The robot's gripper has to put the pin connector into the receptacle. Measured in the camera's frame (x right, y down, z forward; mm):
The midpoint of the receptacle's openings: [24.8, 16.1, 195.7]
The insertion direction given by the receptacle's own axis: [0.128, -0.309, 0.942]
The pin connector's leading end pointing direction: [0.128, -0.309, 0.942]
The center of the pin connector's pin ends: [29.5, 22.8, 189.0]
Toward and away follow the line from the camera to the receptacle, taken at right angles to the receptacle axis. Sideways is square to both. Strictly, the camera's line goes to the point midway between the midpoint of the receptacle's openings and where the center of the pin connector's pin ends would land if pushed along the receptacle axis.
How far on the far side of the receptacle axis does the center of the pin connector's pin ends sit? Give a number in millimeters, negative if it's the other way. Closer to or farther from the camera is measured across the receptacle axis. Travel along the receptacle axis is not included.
5
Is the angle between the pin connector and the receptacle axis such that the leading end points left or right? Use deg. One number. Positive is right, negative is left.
0
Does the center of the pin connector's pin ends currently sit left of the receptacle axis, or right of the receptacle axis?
right
